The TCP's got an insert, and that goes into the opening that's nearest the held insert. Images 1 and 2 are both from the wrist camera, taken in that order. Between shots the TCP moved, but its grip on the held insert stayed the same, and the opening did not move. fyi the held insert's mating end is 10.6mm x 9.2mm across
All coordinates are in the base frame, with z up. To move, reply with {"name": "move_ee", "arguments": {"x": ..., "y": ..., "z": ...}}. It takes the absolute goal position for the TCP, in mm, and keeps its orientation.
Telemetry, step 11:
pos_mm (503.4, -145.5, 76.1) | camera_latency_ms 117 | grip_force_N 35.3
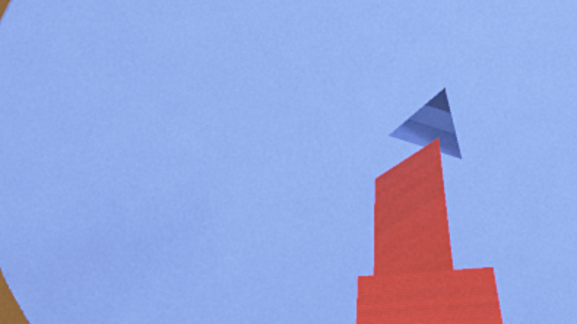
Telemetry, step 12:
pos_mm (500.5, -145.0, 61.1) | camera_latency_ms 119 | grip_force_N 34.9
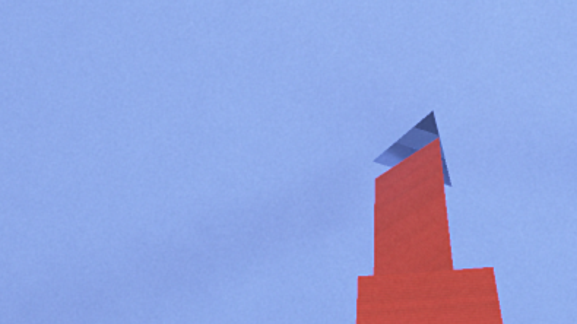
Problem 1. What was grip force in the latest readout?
34.9 N
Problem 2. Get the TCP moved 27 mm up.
{"name": "move_ee", "arguments": {"x": 500.5, "y": -145.0, "z": 88.1}}
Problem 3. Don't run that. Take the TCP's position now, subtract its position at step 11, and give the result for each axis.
(-2.9, 0.5, -15.0)
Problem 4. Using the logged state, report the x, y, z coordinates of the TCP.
(500.5, -145.0, 61.1)
